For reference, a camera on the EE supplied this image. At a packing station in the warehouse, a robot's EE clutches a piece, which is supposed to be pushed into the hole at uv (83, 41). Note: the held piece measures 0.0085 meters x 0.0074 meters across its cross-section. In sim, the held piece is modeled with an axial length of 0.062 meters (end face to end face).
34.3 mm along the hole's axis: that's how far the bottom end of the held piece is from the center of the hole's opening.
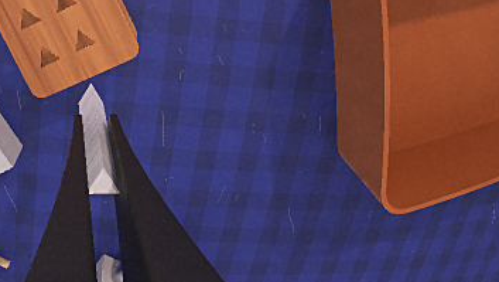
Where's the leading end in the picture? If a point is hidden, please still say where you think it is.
[90, 95]

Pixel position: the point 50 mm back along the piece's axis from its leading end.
[100, 163]

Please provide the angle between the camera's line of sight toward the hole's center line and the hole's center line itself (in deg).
14 degrees

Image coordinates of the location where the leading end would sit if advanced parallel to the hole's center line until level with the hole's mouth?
[96, 69]

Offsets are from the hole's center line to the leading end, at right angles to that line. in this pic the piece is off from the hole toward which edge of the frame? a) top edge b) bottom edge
b

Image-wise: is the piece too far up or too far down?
Too far down

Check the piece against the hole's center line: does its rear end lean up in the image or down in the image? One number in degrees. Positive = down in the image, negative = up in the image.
2

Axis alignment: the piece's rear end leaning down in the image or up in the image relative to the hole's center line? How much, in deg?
down, 2 degrees

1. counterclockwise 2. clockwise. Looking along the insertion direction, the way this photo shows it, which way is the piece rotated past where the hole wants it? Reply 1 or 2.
2

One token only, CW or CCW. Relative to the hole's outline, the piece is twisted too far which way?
CW
